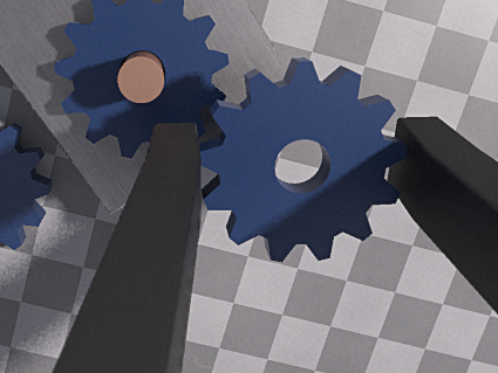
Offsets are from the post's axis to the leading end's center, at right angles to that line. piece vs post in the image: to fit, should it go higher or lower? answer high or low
high
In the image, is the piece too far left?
No
